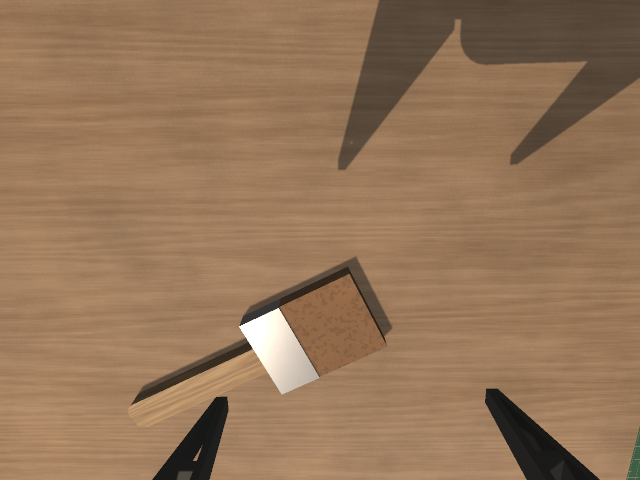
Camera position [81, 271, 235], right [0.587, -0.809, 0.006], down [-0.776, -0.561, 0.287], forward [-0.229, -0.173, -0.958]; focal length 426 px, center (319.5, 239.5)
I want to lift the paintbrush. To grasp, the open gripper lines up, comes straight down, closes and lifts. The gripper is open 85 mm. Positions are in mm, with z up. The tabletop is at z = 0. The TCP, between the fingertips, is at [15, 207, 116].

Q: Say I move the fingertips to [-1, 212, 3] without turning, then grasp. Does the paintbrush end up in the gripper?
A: No.
